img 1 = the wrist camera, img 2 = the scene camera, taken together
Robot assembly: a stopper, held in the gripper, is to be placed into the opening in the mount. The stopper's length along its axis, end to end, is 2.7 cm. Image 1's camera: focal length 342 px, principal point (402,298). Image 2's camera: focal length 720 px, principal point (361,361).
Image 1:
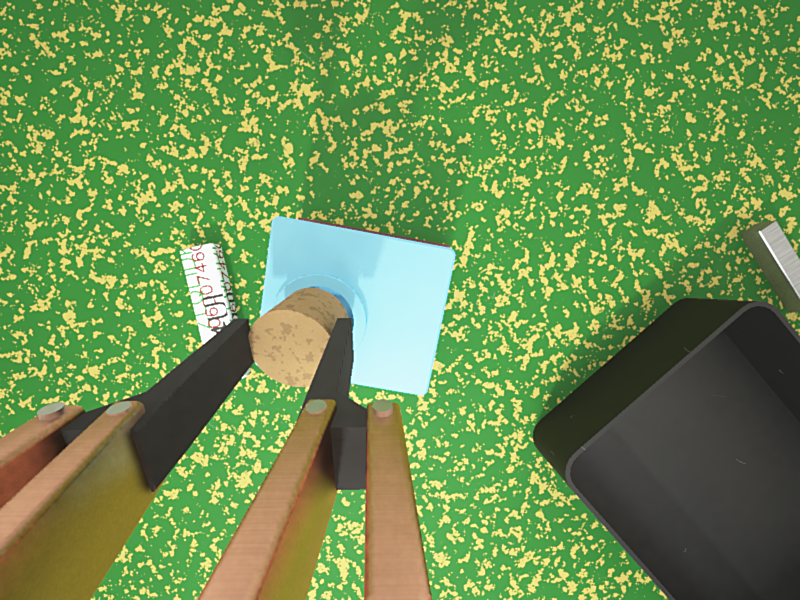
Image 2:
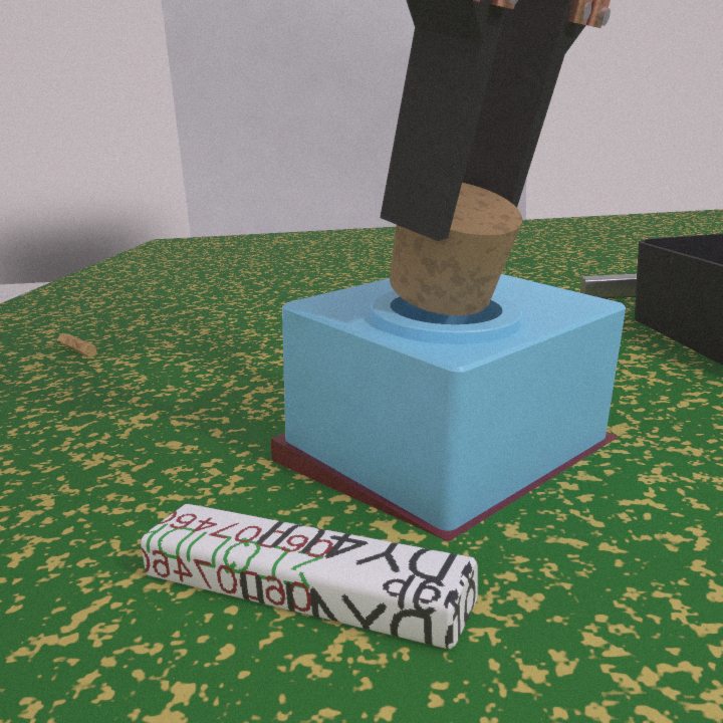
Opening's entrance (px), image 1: (318,321)
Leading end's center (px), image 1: (315,318)
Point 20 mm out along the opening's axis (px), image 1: (306,332)
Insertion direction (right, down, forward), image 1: [0.00, -0.15, 0.99]
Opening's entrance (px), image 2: (446,306)
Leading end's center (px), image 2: (440,287)
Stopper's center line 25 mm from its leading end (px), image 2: (459,210)
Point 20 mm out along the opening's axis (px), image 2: (450,240)
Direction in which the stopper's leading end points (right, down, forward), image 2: [-0.16, 0.80, 0.58]
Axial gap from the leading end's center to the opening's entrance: 5.6 mm
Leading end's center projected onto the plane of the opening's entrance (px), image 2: (439,305)
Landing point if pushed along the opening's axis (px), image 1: (318,316)
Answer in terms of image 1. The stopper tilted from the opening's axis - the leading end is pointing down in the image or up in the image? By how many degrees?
Up, 15 deg
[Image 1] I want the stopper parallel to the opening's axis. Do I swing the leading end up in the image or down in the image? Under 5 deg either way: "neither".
Down
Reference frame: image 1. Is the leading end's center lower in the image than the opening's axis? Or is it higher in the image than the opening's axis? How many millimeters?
Higher, 2.5 mm
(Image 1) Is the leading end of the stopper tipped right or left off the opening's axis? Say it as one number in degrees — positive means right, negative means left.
7
